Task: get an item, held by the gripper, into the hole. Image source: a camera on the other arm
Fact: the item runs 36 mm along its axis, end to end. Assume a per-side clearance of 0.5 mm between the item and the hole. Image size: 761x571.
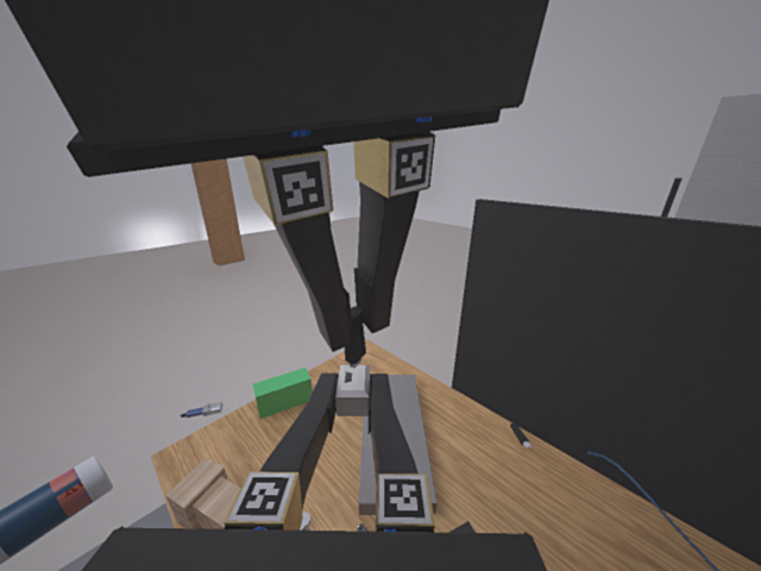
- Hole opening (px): (348, 377)
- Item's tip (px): (356, 363)
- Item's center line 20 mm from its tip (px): (354, 337)
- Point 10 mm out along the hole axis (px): (347, 362)
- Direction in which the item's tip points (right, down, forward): [0.00, 0.79, 0.61]
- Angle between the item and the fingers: 0 deg
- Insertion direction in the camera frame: [-0.01, 0.89, 0.45]
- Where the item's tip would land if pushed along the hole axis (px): (356, 376)

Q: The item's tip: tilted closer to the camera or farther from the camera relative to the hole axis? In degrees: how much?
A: 11 deg farther

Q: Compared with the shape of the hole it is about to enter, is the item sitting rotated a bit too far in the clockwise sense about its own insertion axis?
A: Yes

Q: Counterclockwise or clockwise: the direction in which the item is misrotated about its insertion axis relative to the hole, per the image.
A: clockwise

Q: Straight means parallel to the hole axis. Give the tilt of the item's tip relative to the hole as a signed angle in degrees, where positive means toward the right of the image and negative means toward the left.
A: +2°

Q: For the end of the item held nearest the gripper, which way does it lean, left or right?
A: left
